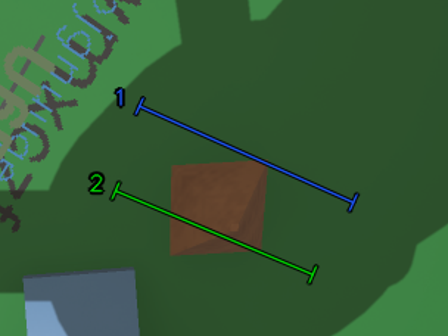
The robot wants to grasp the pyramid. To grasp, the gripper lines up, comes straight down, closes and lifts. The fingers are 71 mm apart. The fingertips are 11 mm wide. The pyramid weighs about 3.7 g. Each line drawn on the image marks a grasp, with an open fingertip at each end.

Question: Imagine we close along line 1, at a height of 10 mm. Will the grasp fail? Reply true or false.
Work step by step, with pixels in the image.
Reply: Open fingertips: (139, 106) and (353, 202)
Way in: clear.
Between the pads: nothing. They close 3 mm to the side of it.
Answer: true
